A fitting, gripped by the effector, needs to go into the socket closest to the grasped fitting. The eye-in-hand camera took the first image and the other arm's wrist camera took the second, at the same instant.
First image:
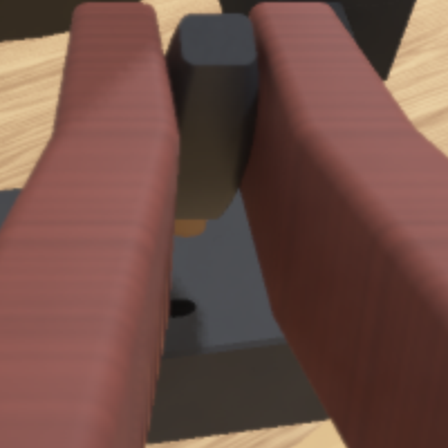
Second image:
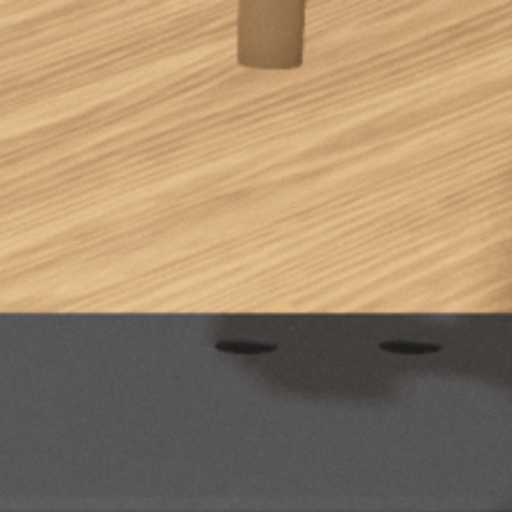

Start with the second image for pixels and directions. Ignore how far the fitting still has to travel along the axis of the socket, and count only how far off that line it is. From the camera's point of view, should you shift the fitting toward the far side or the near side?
The near side
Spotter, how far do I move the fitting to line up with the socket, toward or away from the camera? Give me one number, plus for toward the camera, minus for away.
+0.9 mm
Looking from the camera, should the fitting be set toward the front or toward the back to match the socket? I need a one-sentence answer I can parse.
It should be set toward the front.
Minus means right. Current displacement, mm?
-0.8 mm
